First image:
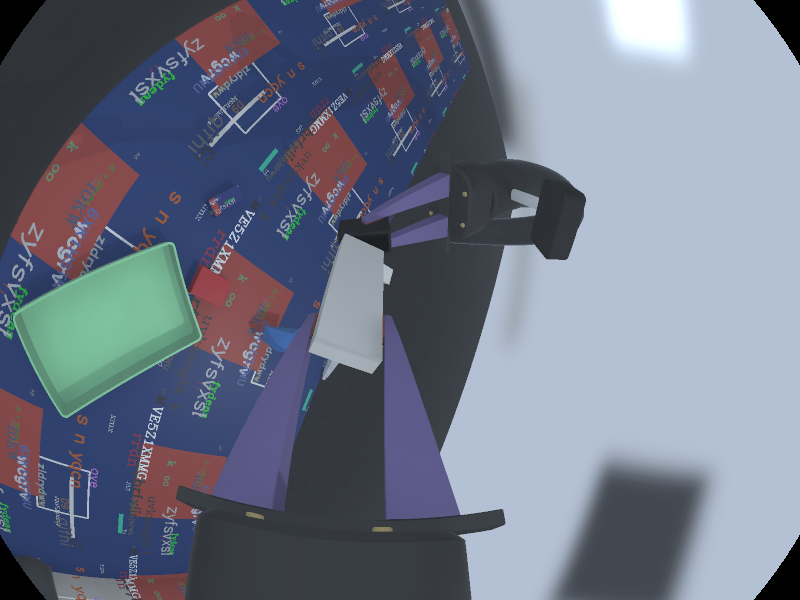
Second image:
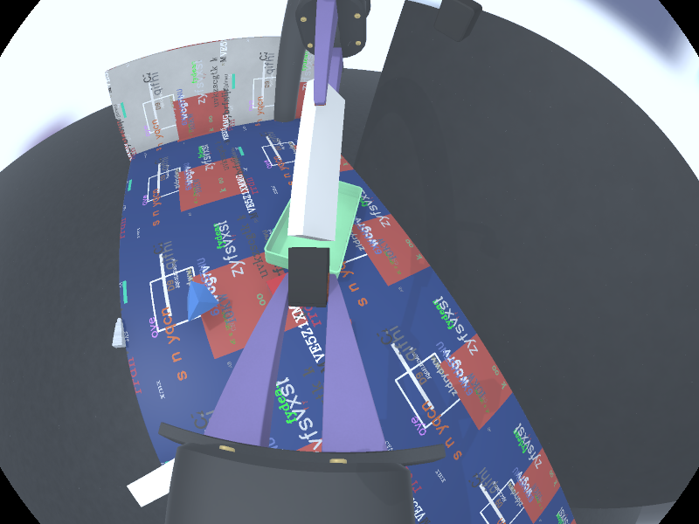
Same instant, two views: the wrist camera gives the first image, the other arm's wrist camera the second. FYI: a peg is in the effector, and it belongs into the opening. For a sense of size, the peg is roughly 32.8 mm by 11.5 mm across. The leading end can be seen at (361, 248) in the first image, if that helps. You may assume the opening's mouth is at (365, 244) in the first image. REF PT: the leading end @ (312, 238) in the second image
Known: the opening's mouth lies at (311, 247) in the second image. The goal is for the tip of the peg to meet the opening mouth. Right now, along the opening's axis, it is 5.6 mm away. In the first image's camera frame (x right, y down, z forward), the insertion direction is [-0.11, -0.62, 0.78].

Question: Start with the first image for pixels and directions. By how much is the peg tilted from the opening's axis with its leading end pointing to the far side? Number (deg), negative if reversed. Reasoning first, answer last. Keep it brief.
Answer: If it were straight, the peg would be seen about 28° from end-on
It's seen about 27° from end-on
Its rear end leans 28 - 27 = 1° to the near side, so its leading end points to the far side
=> 1

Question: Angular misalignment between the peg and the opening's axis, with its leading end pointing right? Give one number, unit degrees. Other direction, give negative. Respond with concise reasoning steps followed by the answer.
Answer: Leading end at (361, 248)
50 mm back along its center line: (355, 284)
If it were straight, that would be at (361, 286)
The difference has a component of 5.6 px left
At about 1.6 px/mm, that's 5.6 / 1.6 = 3.5 mm
Its rear end leans asin(3.5 / 50) = 4° that way, so its leading end points right
=> 4

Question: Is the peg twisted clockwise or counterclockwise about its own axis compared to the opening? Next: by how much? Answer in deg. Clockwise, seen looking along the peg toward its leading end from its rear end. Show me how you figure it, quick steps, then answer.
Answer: Across its leading end, its midline runs from (342, 239) to (380, 256)
Matched to the opening, that would run from (340, 249) to (382, 246)
So it's rolled about 32° clockwise
=> 32° clockwise

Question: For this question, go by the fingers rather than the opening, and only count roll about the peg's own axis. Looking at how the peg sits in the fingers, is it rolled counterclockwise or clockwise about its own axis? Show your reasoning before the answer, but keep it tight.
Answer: Across its leading end, its midline runs from (342, 239) to (380, 256)
Square in the fingers, that would run from (340, 248) to (382, 248)
So it's rolled about 26° clockwise
=> clockwise
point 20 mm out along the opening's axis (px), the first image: (365, 257)
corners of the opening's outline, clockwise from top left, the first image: (340, 237), (388, 233), (389, 251), (342, 255)
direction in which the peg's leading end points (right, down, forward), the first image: [-0.04, -0.60, 0.80]
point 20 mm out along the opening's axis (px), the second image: (312, 214)
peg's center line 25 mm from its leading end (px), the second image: (315, 198)
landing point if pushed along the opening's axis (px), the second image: (312, 247)
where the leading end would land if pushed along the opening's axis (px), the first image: (361, 244)
